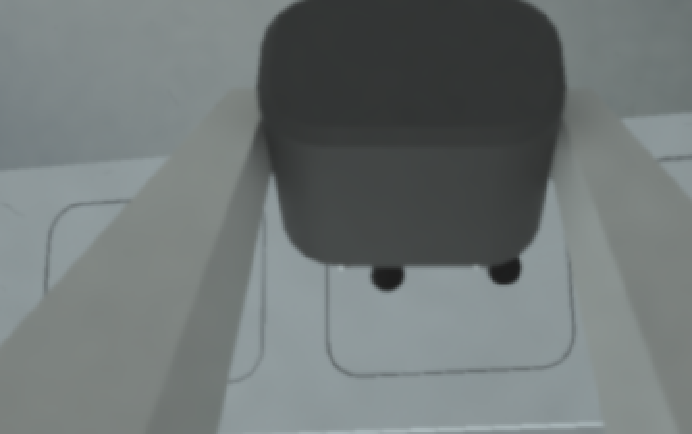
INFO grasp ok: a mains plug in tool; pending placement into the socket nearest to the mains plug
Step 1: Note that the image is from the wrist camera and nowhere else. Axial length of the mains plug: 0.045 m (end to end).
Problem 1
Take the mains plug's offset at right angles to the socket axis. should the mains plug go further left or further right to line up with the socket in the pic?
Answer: further right
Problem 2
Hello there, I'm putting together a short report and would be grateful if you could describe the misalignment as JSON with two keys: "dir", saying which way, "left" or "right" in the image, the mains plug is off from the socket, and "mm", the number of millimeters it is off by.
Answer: {"dir": "left", "mm": 1.2}
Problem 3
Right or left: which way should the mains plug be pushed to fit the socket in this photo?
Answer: It should be pushed to the right.
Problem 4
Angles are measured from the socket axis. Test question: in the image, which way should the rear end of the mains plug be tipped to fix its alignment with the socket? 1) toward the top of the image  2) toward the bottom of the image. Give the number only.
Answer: 2
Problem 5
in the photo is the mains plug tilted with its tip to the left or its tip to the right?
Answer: left
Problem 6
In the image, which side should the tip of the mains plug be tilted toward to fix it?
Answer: Right
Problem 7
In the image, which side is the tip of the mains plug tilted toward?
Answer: Left
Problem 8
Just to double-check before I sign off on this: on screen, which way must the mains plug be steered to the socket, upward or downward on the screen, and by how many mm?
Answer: Upward, 1.5 mm
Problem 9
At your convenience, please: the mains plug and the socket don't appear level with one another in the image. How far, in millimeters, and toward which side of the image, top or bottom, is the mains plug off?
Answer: Toward the bottom, 1.5 mm
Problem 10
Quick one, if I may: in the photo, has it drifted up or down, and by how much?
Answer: Down, 1.5 mm
